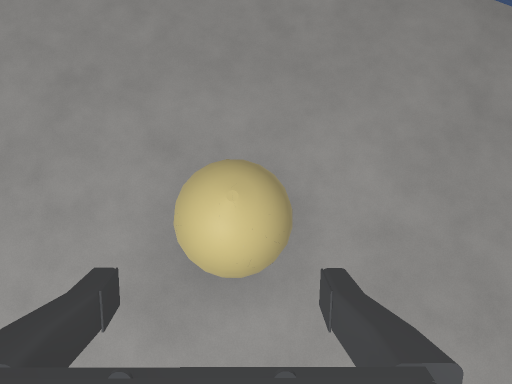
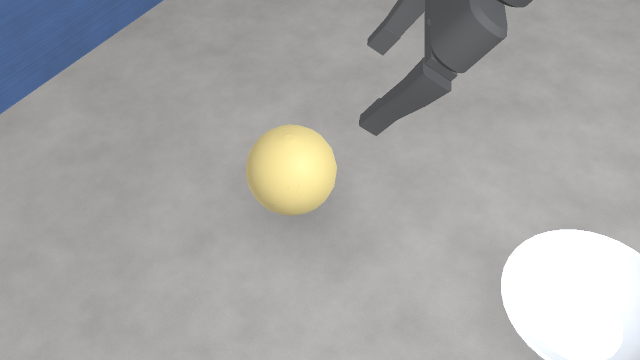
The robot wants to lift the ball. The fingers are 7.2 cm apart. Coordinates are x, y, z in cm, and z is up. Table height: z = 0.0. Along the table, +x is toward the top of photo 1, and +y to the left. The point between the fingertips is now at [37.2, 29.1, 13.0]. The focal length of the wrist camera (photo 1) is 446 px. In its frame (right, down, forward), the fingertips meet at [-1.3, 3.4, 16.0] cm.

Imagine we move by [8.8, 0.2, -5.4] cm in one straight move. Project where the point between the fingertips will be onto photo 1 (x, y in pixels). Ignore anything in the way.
[225, 143]

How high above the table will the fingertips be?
7.5 cm

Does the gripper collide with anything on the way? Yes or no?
No

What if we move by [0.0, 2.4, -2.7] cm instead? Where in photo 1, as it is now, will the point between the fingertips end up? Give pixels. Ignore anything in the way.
[165, 298]

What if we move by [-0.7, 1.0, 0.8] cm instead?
[187, 301]

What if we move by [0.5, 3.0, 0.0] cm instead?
[138, 271]
